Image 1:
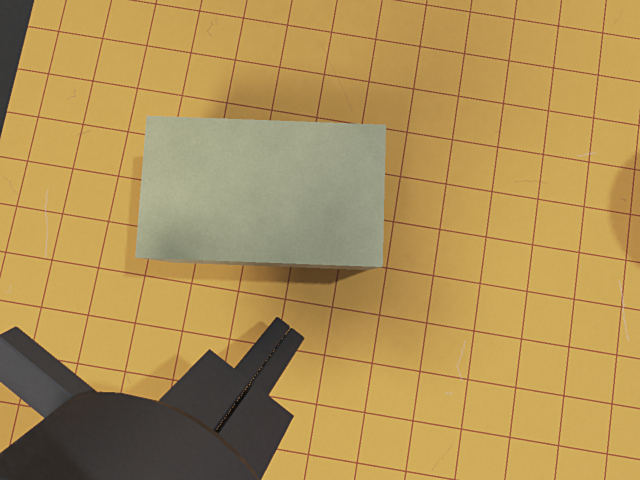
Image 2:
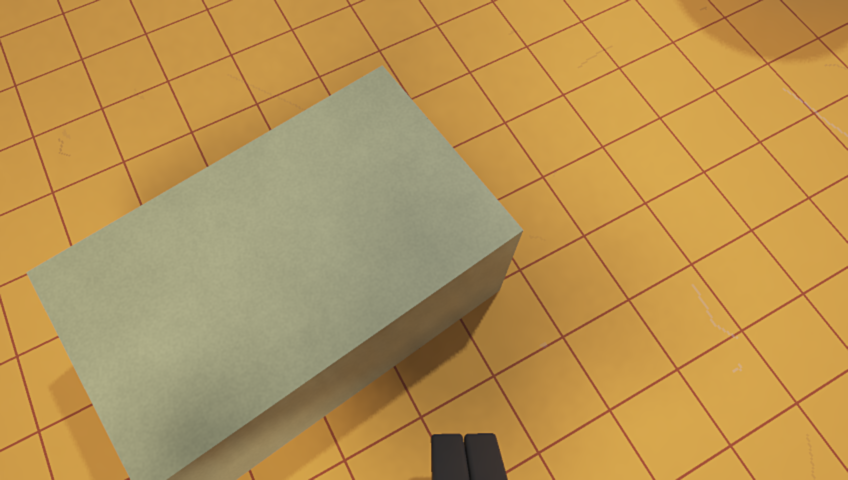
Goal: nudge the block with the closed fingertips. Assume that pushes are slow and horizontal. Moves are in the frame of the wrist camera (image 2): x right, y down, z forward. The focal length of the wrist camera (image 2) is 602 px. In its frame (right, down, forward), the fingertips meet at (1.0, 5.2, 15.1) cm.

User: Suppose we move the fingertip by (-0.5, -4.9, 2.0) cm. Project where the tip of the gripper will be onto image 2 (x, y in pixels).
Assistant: (439, 250)

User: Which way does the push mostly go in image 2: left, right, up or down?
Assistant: up

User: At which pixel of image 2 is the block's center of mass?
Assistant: (298, 282)

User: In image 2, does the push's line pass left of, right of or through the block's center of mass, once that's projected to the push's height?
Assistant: Right of it

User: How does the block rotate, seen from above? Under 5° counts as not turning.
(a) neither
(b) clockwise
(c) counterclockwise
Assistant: c

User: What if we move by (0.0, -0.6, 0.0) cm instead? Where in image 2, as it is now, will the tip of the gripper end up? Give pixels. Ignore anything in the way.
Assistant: (463, 426)

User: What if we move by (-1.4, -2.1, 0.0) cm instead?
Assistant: (405, 366)

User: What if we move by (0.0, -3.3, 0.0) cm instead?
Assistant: (463, 317)
